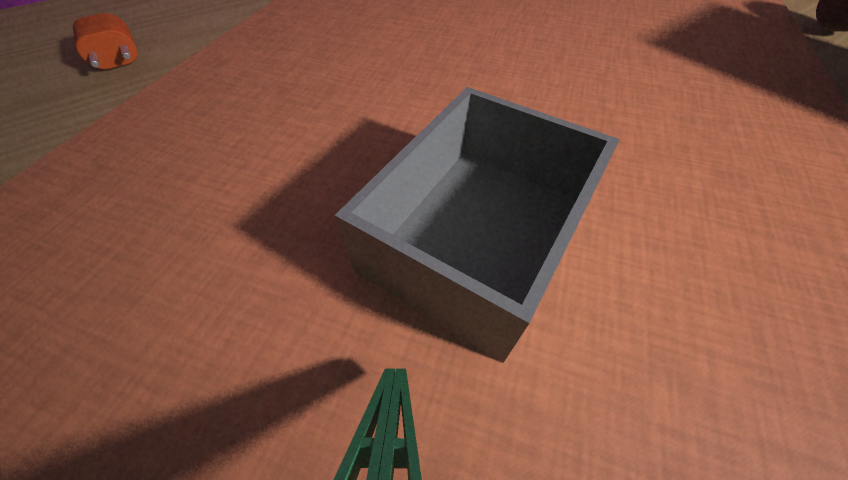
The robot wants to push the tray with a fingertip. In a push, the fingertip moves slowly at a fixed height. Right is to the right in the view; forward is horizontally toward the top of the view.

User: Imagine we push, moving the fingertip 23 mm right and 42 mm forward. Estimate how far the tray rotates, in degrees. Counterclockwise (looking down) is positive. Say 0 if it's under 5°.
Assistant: 0

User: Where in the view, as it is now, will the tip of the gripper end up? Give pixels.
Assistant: (457, 265)
